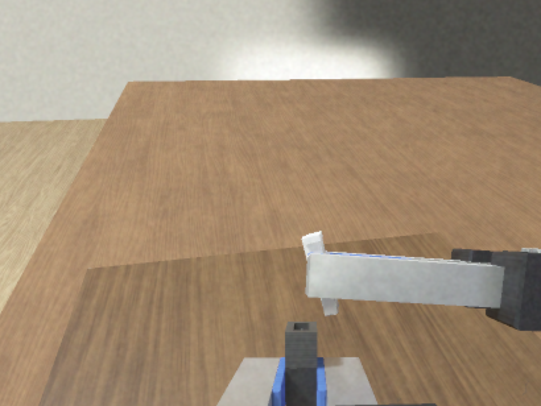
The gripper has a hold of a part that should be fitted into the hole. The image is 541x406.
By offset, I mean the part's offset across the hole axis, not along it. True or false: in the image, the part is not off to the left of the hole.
True

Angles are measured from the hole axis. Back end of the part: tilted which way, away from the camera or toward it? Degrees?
Toward the camera, 4°

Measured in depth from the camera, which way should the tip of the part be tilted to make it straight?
Toward the camera

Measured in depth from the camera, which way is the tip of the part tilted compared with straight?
Away from the camera

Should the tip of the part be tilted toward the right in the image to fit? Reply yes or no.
no

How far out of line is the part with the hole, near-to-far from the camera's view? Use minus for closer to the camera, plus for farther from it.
+3.6 mm
